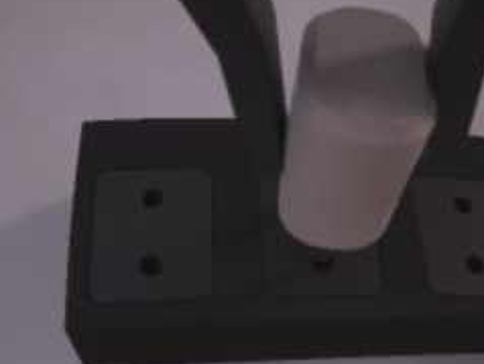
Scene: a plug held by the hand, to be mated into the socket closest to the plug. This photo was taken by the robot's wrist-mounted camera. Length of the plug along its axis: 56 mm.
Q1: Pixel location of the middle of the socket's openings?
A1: (319, 228)
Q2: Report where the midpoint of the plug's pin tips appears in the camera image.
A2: (322, 222)
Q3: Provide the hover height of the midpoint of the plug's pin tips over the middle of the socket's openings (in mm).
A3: 3.2
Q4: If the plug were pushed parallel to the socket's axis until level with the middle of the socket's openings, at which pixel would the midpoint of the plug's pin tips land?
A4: (319, 228)
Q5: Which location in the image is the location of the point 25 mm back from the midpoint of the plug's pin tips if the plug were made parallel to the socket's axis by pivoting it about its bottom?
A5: (347, 164)
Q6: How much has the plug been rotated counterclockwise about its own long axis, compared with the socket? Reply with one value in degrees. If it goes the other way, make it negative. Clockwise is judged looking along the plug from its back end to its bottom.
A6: -7.3
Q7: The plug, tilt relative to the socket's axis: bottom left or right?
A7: Right
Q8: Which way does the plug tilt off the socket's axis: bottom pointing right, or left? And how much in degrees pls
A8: 3.7° right
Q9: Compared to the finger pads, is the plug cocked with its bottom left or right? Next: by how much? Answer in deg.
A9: 11.5° left
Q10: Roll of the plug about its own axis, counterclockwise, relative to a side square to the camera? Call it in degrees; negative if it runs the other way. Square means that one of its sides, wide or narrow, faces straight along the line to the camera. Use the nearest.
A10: +11.6
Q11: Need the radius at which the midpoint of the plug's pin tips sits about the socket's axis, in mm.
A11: 0.2
